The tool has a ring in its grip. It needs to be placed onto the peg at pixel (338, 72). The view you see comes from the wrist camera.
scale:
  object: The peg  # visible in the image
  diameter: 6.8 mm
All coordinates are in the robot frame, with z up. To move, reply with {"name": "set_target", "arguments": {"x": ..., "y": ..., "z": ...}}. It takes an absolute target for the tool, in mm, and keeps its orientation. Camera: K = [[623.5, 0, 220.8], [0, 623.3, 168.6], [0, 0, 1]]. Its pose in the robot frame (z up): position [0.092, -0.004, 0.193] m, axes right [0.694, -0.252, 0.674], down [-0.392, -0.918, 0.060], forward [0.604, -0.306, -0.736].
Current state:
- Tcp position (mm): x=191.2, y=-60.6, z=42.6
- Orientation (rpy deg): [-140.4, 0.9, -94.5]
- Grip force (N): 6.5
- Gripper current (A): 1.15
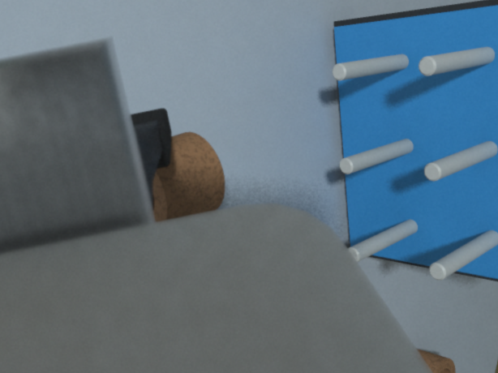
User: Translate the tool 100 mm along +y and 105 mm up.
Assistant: {"name": "set_target", "arguments": {"x": 191.2, "y": 39.4, "z": 147.6}}
